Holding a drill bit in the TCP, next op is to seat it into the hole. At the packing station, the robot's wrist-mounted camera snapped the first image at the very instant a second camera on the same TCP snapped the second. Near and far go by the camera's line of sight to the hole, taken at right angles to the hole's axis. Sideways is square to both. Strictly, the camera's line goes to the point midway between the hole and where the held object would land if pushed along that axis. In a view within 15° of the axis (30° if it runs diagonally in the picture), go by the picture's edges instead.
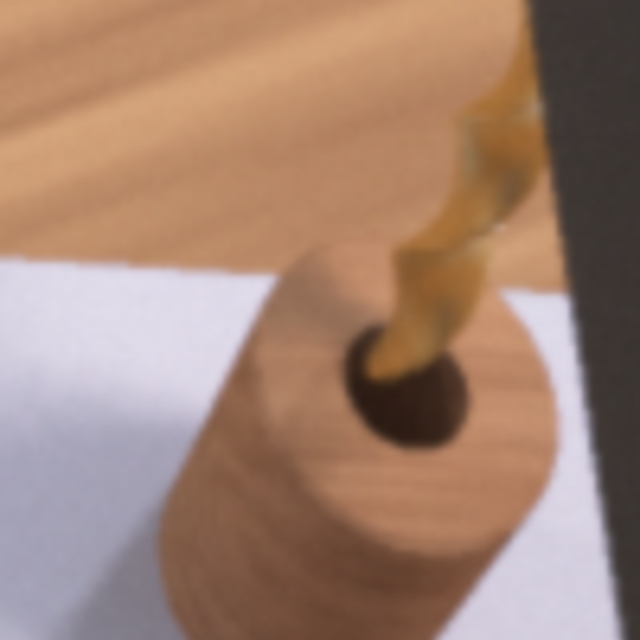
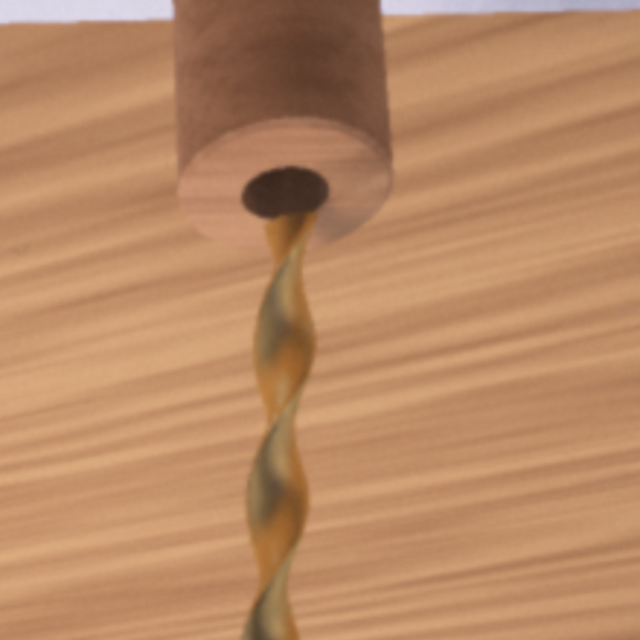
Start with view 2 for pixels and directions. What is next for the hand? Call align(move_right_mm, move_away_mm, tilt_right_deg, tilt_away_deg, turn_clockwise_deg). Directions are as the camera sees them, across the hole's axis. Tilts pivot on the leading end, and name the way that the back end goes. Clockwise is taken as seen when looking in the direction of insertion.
align(-0.3, -1.2, 5, -9, 0)
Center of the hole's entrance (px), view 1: [405, 386]
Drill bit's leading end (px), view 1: [399, 351]
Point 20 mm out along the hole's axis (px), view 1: [502, 226]
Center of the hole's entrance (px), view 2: [285, 194]
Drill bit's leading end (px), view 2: [290, 221]
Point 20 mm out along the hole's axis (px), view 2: [298, 456]
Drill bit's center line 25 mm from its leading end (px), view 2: [274, 571]
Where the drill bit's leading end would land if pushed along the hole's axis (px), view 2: [289, 204]
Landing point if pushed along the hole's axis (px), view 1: [393, 362]
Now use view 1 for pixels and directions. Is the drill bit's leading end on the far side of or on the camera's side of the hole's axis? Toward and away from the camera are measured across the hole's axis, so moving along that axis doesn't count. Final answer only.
Far side
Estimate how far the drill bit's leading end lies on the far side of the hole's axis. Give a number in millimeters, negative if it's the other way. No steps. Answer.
0.6
